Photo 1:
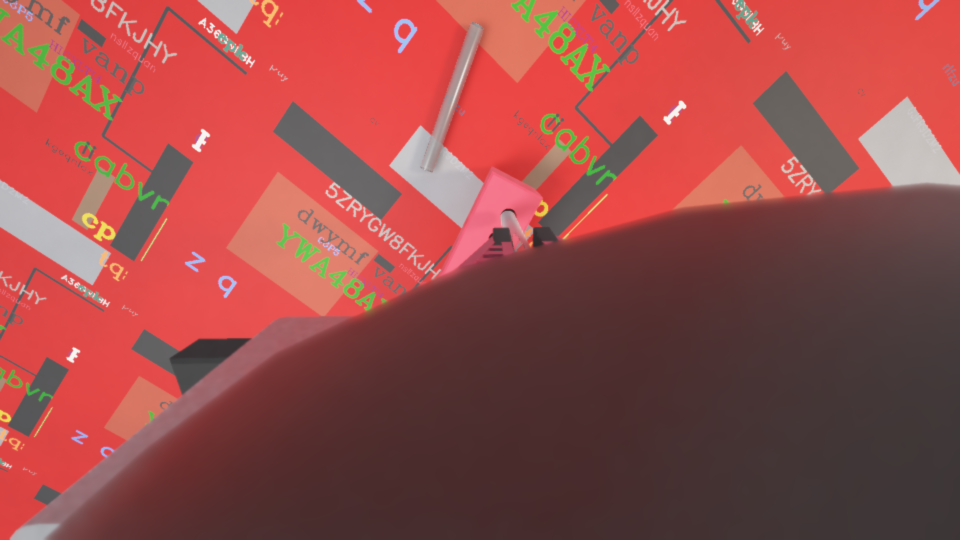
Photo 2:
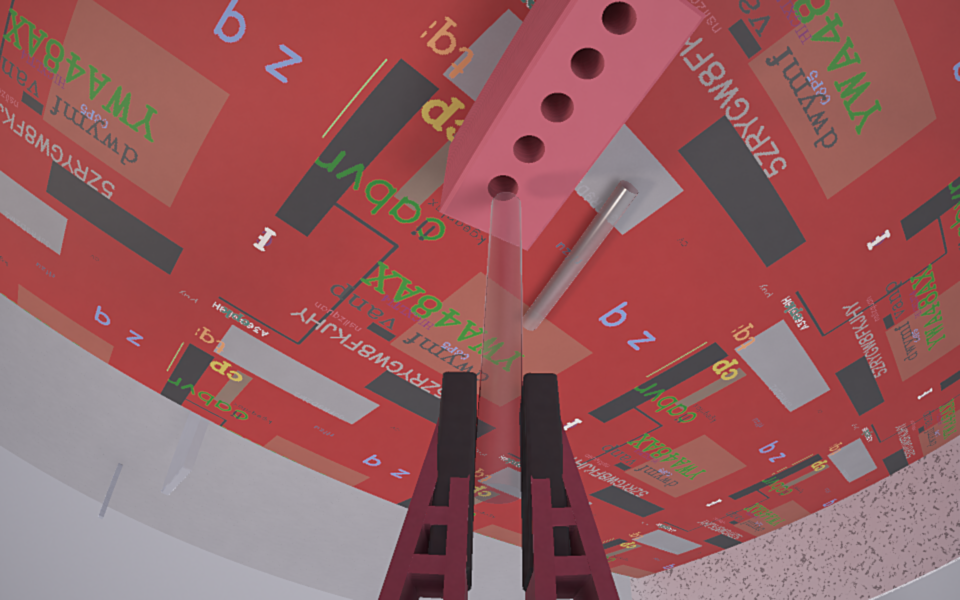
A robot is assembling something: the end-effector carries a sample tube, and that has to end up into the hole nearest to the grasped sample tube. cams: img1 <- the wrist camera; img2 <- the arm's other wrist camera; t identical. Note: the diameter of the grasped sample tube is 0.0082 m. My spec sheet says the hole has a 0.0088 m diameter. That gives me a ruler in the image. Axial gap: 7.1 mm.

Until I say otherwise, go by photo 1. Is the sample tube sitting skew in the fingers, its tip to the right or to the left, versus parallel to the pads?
Left

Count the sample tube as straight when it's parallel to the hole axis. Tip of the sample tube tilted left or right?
Left

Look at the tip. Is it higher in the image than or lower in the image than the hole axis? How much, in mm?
0 mm

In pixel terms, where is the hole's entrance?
(508, 216)

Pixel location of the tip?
(507, 218)

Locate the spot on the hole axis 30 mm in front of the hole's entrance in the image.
(511, 228)

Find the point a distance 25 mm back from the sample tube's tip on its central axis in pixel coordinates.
(511, 228)

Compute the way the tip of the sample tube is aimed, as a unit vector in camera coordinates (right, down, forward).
[-0.03, -0.34, 0.94]

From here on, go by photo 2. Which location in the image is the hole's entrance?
(503, 188)

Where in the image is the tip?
(506, 203)

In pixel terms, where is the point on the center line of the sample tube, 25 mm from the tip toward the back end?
(504, 260)

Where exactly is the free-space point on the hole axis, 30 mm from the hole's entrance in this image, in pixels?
(504, 253)

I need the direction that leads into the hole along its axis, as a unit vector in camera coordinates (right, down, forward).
[0.02, -0.69, 0.72]

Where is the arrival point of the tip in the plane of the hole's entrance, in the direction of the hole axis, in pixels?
(505, 189)

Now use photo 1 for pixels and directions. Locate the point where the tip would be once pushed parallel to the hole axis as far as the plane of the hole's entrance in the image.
(506, 215)
